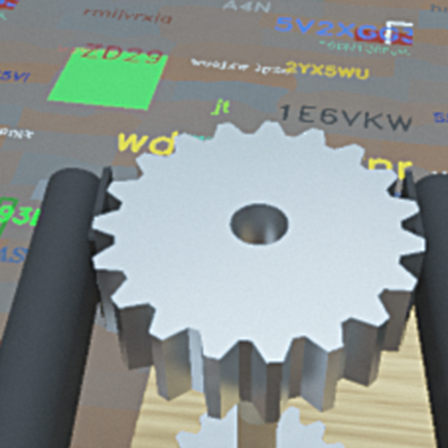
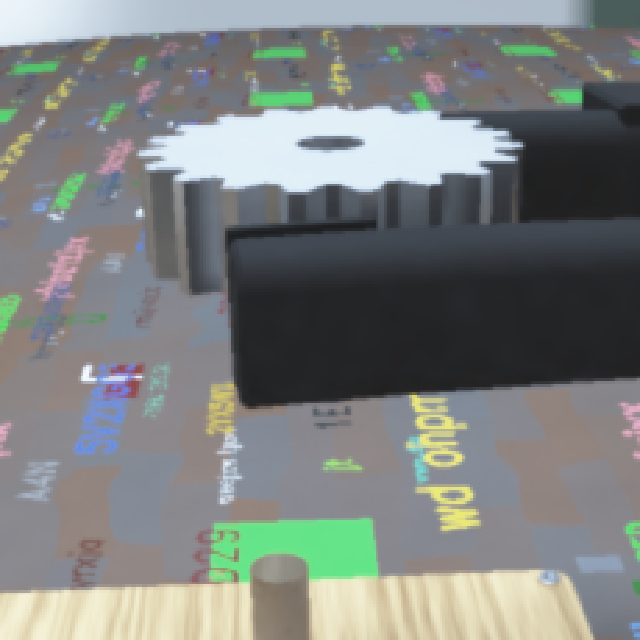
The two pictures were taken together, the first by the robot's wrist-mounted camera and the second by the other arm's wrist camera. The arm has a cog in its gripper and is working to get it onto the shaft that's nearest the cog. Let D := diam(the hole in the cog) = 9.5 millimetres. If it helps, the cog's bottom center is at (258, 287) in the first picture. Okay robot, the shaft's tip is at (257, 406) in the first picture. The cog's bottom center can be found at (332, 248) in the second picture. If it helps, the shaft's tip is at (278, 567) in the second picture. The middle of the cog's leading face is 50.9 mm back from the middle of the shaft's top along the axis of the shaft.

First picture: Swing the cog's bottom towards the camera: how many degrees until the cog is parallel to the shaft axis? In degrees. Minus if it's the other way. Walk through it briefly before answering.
If it were straight, the cog would be seen about 40° from end-on
It's seen about 40° from end-on
Its top leans 40 - 40 = 0°
Answer: 0

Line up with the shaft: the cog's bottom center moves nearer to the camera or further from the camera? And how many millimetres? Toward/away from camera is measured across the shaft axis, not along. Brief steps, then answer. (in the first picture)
The first picture: bottom at (258, 287), shaft at (257, 406)
The second picture: bottom at (332, 248), shaft at (278, 567)
Let g be the gap along the axis, d the offset away from the first picture's camera, and s the offset to the right in the first picture
s ≈ -0.3 mm
In the first picture it looks 19.4 mm out along the axis: 0.54 g + 0.84 d = 19.4
In the second picture it looks 44.0 mm out along the axis: 0.86 g - 0.06 d + 0.51 s = 44.0
Solving: g = 50.7 mm, d = -9.5 mm
Answer: further, 9.5 mm
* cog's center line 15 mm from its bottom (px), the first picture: (259, 224)
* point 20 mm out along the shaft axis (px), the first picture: (258, 350)
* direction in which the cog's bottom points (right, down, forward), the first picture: [-0.03, 0.75, 0.66]
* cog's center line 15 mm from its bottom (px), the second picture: (330, 144)
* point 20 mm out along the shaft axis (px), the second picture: (273, 451)
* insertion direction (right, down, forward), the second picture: [0.03, 0.84, 0.54]
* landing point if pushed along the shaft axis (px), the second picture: (338, 561)
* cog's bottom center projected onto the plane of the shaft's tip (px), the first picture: (255, 445)
